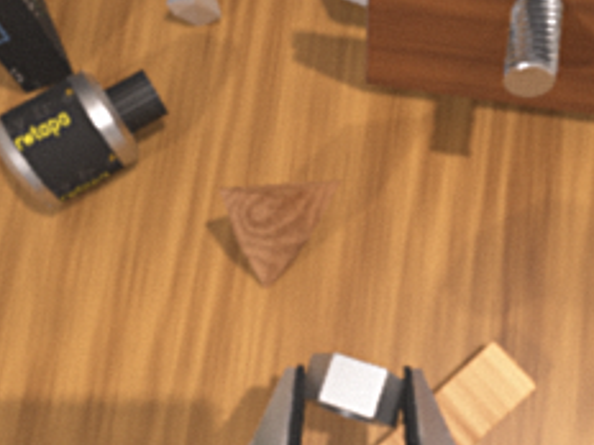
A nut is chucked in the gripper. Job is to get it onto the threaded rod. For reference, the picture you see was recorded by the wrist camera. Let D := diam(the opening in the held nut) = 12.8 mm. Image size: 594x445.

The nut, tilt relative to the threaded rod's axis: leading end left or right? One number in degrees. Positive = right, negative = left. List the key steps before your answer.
Leading end at x=360, y=368
10 mm back along its center line: x=346, y=412
If it were straight, that would be at x=354, y=414
The difference has a component of 8.1 px left
At about 4.63 px/mm, that's 8.1 / 4.63 = 1.7 mm
Its tail end leans asin(1.7 / 10) = 10° that way, so its leading end points right
So: 10
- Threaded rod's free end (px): x=528, y=82
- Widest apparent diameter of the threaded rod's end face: 52 px
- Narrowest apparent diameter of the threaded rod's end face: 32 px
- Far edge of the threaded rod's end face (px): x=524, y=97
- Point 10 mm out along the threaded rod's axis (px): x=524, y=122
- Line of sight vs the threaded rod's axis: 55 degrees
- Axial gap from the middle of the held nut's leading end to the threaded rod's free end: 71.2 mm
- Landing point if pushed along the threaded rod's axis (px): x=403, y=70
